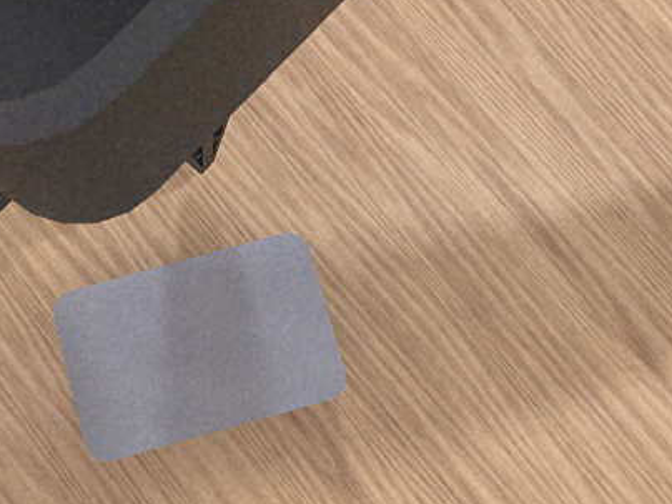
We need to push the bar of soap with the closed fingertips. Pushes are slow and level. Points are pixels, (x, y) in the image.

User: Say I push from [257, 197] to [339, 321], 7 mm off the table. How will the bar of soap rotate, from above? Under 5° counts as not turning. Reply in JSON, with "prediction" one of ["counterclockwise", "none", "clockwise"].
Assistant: {"prediction": "clockwise"}
